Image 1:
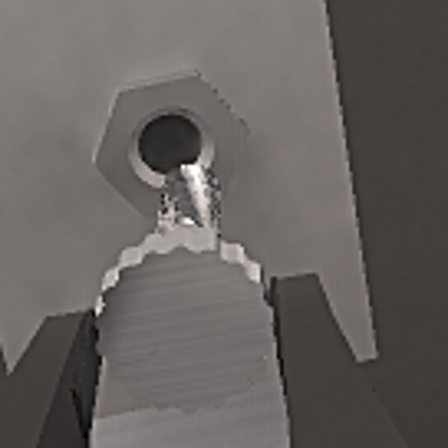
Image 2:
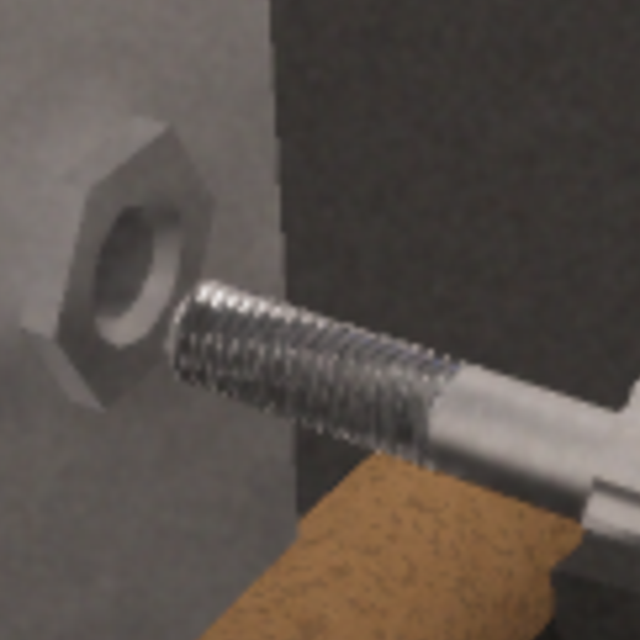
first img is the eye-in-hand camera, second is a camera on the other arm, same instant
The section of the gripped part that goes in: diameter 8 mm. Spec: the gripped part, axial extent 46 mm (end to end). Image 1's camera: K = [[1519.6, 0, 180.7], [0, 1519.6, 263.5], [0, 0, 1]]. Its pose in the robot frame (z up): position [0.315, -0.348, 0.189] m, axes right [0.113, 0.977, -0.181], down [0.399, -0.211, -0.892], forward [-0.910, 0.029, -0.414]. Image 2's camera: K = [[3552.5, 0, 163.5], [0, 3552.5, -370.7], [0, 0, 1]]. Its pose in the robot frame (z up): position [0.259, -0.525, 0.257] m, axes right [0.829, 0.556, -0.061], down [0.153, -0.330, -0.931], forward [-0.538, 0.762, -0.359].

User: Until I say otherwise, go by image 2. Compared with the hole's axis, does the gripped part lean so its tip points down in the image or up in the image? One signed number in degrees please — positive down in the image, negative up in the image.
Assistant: -1

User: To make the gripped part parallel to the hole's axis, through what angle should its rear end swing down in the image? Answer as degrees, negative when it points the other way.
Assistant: -1

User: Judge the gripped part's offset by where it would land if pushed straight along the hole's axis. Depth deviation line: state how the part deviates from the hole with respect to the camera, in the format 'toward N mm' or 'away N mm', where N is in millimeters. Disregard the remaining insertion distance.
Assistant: away 3.9 mm

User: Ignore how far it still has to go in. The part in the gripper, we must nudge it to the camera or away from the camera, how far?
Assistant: To the camera, 3.9 mm.

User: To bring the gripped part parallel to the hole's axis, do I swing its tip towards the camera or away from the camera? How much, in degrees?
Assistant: 8 deg towards

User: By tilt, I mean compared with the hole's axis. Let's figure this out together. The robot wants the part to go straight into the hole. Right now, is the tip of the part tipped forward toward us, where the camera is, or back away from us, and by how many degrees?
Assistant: Back away from us, 8 degrees.

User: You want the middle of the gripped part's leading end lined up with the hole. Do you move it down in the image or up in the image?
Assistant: Up

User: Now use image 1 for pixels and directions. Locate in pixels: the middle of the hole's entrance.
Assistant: (171, 148)

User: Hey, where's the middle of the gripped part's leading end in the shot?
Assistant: (190, 190)

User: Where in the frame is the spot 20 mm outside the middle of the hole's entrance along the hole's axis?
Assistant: (189, 202)

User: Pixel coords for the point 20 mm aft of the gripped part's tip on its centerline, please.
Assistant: (188, 243)

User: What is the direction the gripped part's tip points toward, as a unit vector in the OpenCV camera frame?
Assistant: [0.02, -0.36, 0.93]

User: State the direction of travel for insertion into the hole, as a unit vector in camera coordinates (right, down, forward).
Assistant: [-0.11, -0.40, 0.91]

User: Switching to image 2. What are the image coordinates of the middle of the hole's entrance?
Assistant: (137, 268)

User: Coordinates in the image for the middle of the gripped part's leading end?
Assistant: (199, 330)

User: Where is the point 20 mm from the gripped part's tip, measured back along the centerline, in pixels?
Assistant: (413, 404)

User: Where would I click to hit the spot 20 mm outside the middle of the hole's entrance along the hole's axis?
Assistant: (369, 338)

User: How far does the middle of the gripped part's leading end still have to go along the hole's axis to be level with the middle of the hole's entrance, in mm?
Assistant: 4.4 mm

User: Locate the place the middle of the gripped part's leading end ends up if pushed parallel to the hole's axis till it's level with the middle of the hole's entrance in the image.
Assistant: (151, 315)

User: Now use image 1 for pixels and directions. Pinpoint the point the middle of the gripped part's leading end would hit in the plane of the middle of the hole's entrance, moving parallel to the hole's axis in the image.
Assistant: (186, 179)
